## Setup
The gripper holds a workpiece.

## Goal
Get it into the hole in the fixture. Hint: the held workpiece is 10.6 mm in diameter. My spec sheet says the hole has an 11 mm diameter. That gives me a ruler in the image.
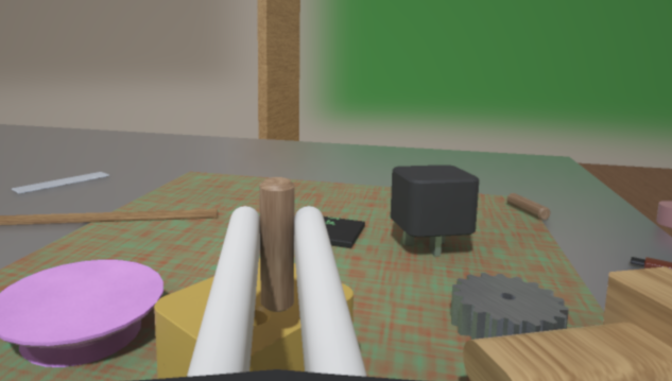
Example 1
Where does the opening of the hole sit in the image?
(251, 315)
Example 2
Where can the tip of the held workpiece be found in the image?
(277, 304)
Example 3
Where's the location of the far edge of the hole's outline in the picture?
(251, 306)
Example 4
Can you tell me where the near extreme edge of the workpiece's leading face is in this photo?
(277, 312)
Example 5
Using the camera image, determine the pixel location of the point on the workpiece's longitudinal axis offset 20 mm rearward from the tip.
(277, 246)
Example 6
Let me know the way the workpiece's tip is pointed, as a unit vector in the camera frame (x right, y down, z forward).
[0.00, 0.98, 0.22]
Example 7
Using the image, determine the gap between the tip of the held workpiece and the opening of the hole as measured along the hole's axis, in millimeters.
9.2
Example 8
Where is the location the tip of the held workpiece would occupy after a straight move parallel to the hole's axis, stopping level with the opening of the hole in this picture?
(277, 331)
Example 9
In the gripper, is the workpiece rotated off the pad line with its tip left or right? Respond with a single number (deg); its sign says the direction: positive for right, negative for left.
0
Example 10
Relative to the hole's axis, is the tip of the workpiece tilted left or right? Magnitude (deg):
0°
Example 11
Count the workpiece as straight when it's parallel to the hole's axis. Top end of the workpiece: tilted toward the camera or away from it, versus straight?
Toward
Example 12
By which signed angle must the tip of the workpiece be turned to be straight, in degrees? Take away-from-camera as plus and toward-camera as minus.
-3°
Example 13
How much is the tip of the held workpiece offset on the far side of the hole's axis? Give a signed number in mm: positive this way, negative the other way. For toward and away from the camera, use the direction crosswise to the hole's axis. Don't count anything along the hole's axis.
-10.1
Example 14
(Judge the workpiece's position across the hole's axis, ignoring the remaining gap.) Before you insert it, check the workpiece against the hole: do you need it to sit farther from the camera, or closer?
Farther
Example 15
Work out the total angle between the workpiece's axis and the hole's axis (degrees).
3
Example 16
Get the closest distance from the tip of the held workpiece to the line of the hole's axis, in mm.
13.1
